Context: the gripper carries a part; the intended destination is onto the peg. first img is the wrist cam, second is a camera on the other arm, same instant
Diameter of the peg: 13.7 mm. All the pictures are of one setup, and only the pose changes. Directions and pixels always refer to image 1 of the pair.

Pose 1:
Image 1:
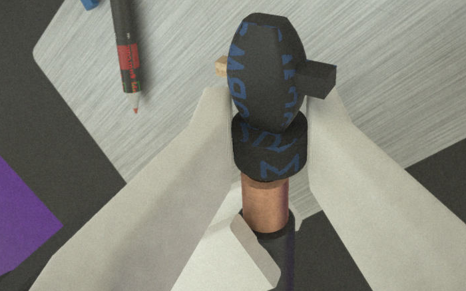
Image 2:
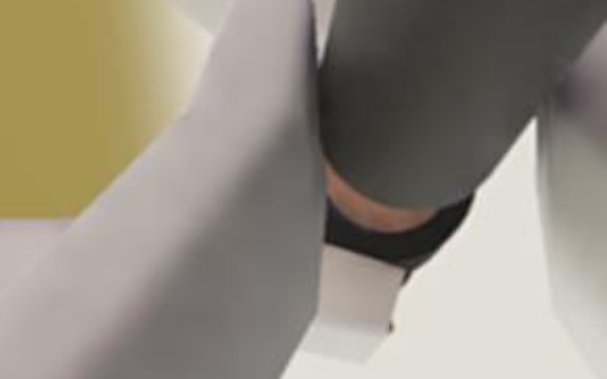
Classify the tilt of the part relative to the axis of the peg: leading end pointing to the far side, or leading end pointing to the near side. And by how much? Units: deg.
far side, 2°
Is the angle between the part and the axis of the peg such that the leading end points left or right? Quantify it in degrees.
right, 1°
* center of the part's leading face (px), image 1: [270, 156]
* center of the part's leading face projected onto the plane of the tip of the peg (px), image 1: [270, 169]
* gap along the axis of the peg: 4.7 mm

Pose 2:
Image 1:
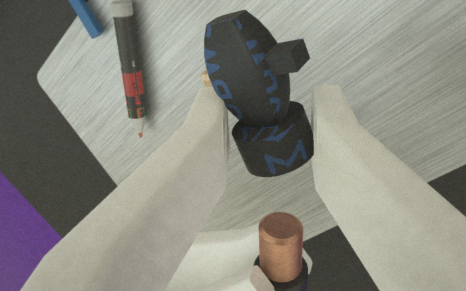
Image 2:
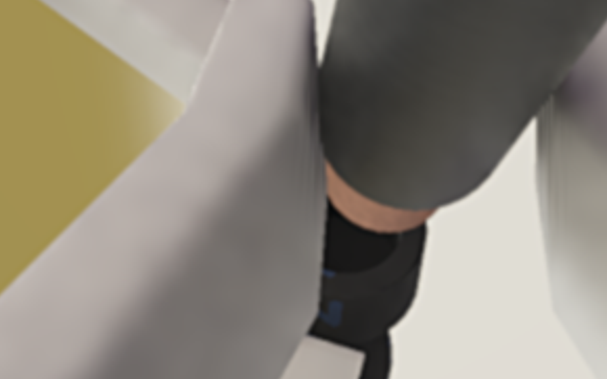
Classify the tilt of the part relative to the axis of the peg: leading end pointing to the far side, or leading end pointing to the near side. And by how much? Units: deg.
near side, 7°
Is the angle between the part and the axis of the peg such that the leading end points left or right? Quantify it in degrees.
right, 19°
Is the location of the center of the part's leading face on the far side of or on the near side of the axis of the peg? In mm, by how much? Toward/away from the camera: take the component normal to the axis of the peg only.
near side, 1.8 mm
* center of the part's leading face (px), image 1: [281, 155]
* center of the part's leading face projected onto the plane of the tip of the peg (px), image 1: [281, 229]
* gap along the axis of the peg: 28.4 mm

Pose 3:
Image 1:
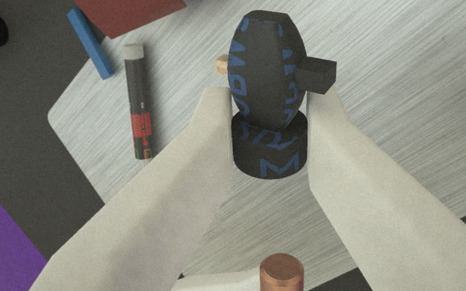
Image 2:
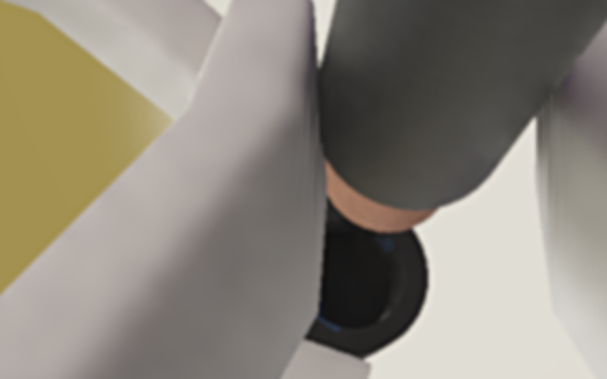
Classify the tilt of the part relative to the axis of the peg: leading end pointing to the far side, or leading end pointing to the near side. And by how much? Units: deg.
far side, 5°
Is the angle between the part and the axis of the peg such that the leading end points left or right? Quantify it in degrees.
right, 1°
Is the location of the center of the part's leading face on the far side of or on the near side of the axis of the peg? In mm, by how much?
far side, 1.2 mm
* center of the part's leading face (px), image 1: [269, 156]
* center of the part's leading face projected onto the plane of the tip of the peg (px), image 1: [271, 262]
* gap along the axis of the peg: 39.0 mm

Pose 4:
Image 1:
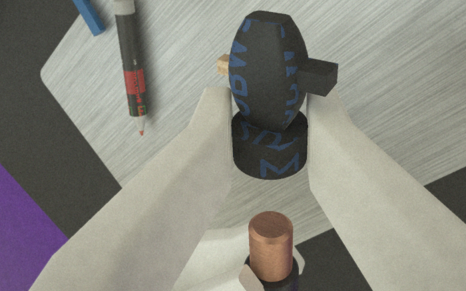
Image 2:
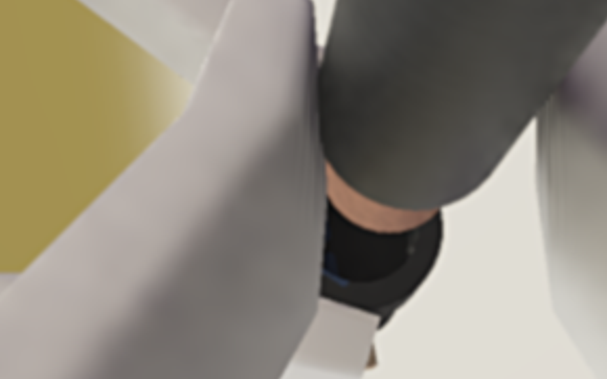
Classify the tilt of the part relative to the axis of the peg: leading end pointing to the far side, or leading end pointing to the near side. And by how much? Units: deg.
0°
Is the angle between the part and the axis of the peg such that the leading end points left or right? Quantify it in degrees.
0°
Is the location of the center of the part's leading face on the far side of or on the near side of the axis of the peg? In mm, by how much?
0.0 mm
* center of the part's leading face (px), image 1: [269, 156]
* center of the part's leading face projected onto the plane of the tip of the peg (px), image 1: [270, 224]
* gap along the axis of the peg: 26.1 mm
